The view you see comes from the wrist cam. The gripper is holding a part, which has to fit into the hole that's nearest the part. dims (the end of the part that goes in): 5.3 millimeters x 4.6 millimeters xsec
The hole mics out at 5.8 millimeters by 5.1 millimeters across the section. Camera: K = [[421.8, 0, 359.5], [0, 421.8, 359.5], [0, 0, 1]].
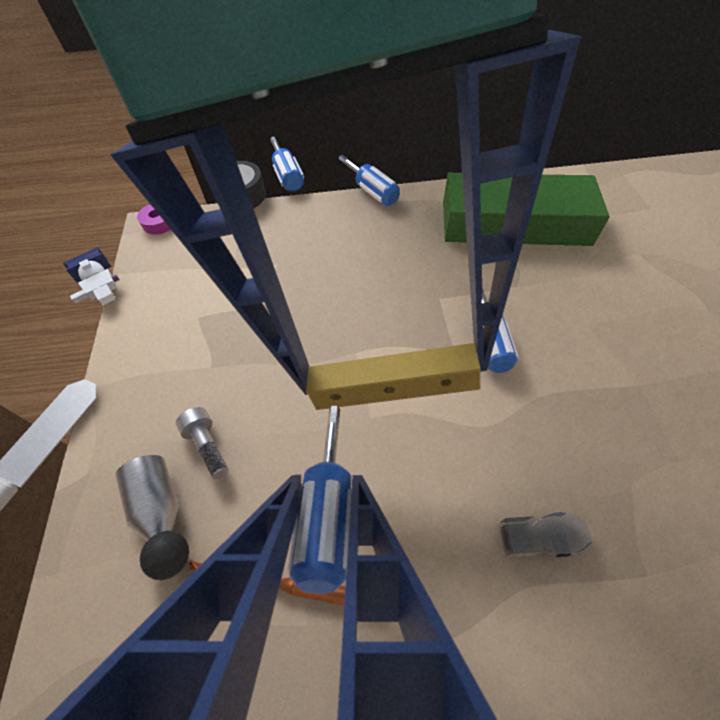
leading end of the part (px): (334,408)
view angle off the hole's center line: 55°
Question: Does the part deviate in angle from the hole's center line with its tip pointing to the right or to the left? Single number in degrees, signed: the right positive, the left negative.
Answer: 3
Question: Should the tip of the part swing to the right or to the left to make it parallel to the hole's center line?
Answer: left
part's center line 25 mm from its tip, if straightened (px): (332,457)
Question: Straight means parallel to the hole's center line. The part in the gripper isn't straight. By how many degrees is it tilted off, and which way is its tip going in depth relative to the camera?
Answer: 5°, tip away from the camera
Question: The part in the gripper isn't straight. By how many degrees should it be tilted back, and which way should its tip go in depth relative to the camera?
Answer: 5°, tip toward the camera
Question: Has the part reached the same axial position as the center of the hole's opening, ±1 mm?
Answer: no
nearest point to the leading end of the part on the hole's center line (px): (334,408)
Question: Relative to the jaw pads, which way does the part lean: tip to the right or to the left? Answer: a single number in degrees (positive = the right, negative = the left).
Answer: 2
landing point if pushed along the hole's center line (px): (335,397)
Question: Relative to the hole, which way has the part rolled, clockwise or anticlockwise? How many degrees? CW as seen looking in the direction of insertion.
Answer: Unclear from this view: somewhere between 29° clockwise and 8° anticlockwise. A closer look or another angle would help.
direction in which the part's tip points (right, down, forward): [0.04, -0.70, 0.71]
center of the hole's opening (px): (335,397)
